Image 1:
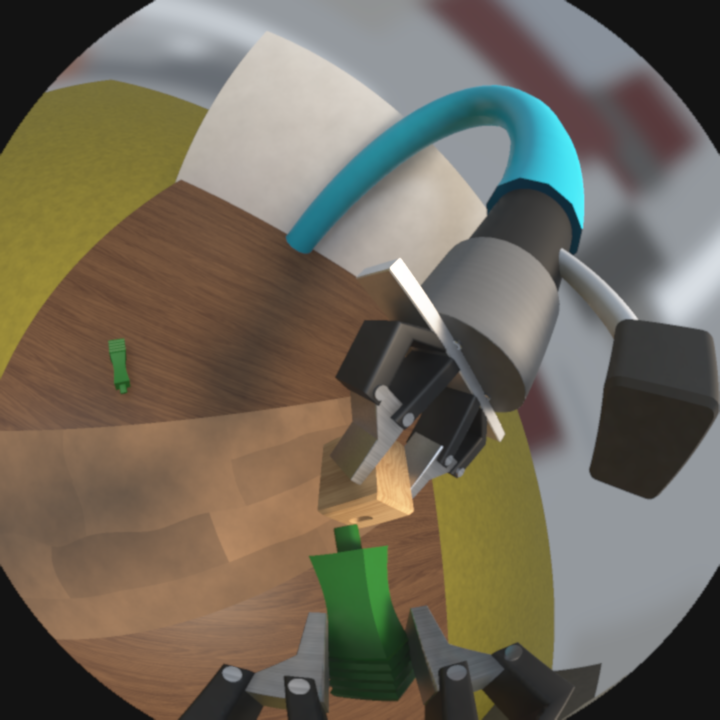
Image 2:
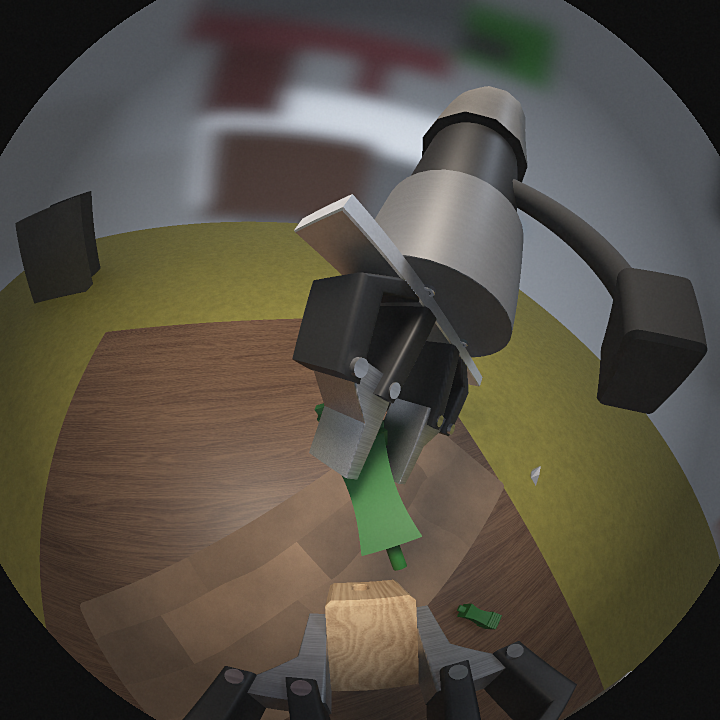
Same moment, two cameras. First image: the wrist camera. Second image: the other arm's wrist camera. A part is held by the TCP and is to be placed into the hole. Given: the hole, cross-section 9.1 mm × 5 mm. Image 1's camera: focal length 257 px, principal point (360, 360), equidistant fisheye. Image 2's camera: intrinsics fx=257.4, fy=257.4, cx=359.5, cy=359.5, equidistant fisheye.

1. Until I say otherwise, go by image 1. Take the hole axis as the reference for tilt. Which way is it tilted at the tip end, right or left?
left
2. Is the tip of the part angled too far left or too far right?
Too far left
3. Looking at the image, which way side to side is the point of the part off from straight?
Left
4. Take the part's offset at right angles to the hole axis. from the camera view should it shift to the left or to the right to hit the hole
to the right
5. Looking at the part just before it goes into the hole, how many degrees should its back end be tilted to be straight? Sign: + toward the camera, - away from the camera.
+11.4°
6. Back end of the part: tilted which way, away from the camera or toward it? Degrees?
Away from the camera, 11.4°
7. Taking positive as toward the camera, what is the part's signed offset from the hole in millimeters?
+12.0 mm
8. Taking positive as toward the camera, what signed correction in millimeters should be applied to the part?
-12.0 mm
